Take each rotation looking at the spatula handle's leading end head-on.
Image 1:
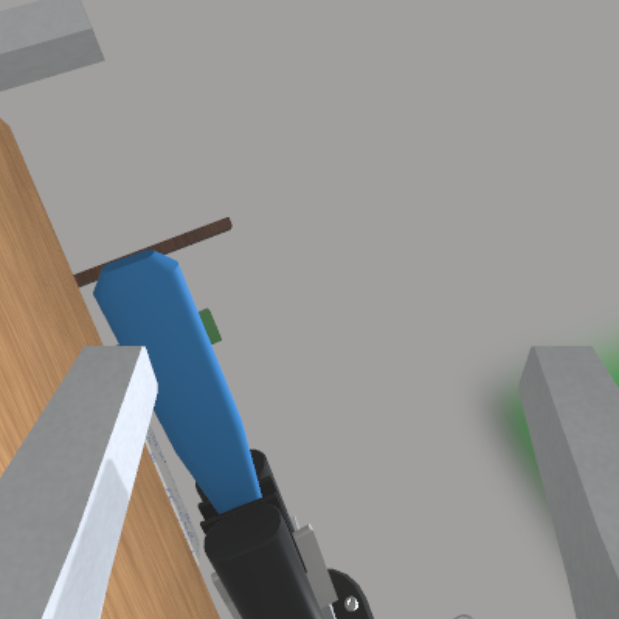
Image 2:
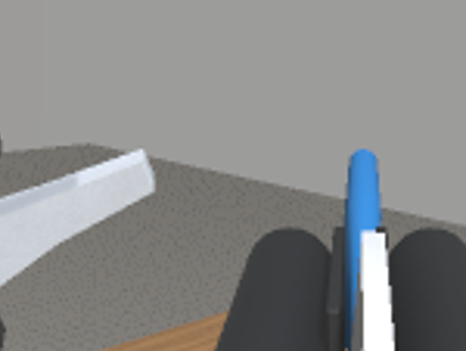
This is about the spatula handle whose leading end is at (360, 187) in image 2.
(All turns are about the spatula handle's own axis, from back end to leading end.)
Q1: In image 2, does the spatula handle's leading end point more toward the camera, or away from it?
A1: Away

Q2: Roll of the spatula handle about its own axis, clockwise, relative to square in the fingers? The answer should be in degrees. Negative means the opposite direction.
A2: -5

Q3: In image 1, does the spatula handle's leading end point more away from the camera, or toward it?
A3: Toward
